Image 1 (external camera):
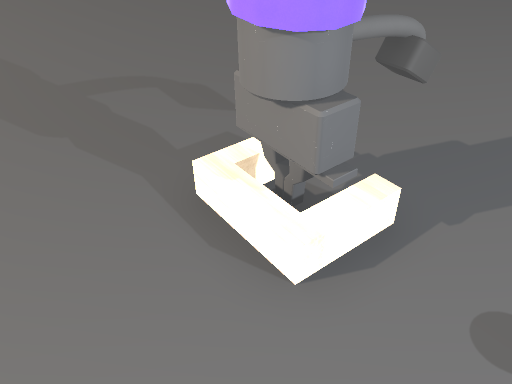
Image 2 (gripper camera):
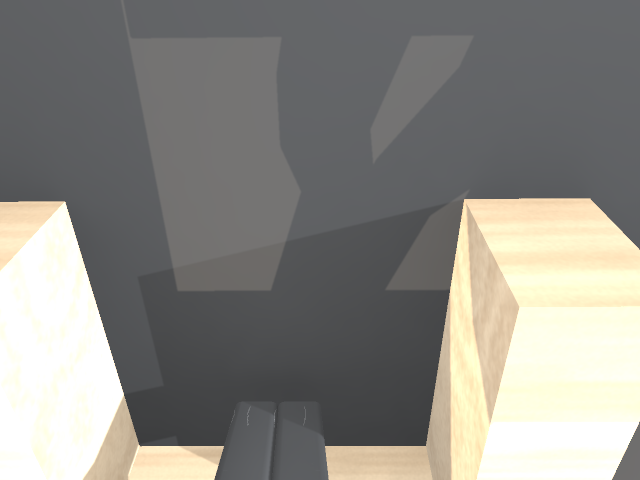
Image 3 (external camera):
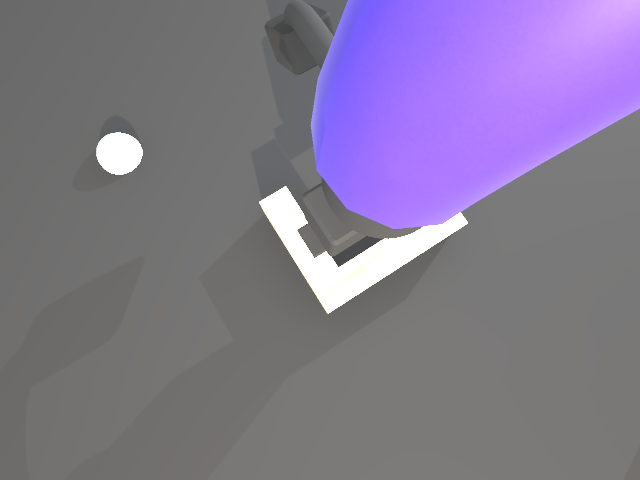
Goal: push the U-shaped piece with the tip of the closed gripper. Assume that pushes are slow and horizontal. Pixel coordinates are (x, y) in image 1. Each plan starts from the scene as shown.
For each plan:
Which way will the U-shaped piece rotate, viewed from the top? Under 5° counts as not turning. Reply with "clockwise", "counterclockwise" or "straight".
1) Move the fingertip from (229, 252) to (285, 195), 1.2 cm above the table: straight
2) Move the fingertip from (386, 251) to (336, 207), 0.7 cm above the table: counterclockwise
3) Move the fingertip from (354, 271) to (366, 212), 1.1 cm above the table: counterclockwise
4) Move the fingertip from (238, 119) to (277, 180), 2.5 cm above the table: straight
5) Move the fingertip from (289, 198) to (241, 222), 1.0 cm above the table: straight
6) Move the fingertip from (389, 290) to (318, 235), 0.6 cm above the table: straight
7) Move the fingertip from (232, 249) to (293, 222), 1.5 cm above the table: counterclockwise
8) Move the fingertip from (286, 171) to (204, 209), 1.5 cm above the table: counterclockwise
